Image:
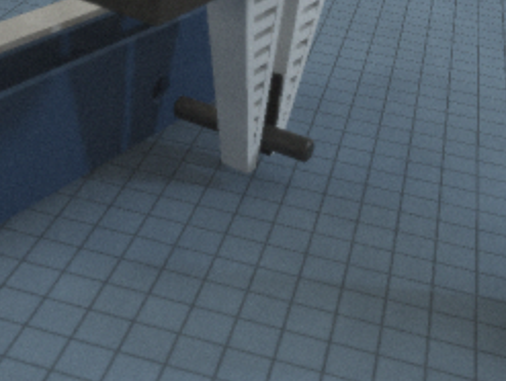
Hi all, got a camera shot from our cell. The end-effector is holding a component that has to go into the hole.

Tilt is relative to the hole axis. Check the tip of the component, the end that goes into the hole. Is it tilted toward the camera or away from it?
Toward the camera
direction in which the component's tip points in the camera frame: [-0.86, -0.30, 0.41]

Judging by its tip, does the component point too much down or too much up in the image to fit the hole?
down

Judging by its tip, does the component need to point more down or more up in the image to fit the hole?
up
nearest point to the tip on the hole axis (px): (180, 96)
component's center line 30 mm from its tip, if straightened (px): (278, 144)
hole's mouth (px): (161, 89)
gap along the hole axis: 6.2 mm
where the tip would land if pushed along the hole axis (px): (158, 98)
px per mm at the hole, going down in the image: 3.8

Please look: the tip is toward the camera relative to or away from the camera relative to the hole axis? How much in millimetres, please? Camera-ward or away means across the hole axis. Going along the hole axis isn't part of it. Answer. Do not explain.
away, 0.5 mm

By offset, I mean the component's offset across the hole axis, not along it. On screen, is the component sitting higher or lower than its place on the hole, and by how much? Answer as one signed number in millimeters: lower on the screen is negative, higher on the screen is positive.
-2.5 mm

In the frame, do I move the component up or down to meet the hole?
up
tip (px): (178, 105)
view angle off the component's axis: 65°
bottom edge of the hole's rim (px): (156, 101)
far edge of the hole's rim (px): (167, 91)
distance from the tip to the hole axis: 2.5 mm
